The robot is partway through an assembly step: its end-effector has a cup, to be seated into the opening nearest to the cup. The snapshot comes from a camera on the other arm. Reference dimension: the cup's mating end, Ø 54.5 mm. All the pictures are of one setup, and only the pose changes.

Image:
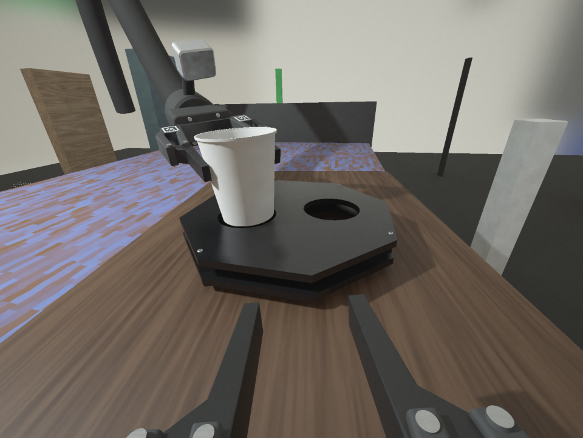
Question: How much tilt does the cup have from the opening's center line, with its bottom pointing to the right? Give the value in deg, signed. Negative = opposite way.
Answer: 3

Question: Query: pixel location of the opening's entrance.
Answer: (247, 214)

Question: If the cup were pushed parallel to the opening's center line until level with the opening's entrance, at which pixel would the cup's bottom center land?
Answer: (249, 216)

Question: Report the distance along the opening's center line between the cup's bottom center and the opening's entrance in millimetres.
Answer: 2.0 mm

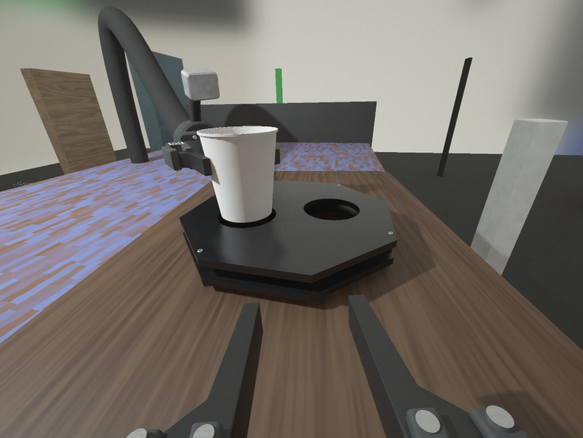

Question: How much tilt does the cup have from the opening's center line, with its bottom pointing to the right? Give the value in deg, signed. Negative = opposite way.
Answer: 0

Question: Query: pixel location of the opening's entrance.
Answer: (247, 214)

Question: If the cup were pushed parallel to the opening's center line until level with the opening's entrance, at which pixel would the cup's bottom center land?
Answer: (247, 214)

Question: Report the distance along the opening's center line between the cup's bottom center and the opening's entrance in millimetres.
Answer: 3.7 mm

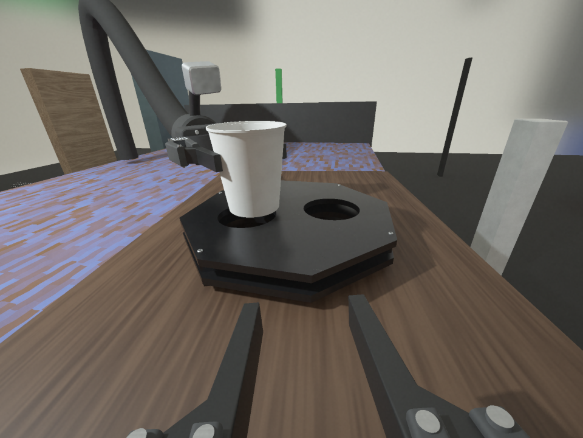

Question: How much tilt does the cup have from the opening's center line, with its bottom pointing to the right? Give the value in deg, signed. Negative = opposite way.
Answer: 0

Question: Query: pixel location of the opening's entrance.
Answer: (247, 214)

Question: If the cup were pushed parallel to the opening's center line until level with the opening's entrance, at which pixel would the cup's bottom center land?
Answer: (255, 212)

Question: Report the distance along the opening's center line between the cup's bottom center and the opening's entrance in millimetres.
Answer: 7.5 mm

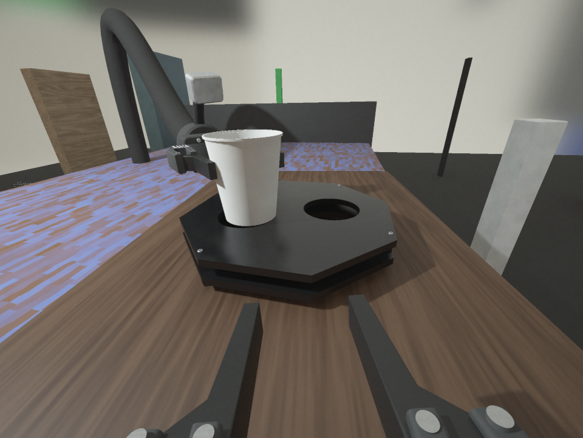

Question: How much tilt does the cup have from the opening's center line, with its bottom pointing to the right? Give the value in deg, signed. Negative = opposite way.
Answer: 0

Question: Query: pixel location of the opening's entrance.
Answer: (247, 214)

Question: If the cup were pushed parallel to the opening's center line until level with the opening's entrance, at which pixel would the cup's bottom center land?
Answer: (251, 214)

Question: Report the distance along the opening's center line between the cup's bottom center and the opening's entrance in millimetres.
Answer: 0.2 mm

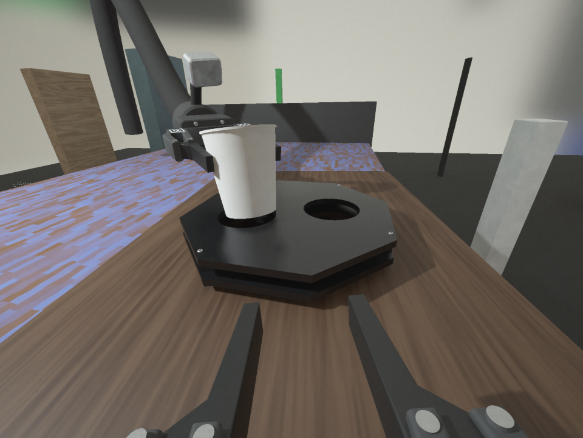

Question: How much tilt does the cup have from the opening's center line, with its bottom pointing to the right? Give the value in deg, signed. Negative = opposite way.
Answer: 3

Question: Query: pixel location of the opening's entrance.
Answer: (247, 214)

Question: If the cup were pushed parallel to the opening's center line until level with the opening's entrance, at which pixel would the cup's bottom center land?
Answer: (251, 214)

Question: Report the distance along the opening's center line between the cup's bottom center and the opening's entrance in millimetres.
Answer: 4.4 mm

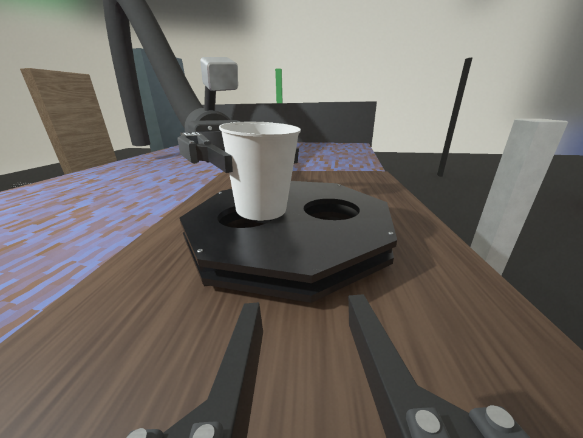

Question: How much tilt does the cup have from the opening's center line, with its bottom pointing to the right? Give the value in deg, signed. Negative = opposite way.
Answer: -3

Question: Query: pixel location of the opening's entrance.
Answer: (247, 214)

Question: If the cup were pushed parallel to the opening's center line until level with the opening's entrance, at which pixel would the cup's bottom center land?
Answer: (261, 213)

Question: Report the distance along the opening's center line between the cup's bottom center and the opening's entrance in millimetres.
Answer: 6.1 mm
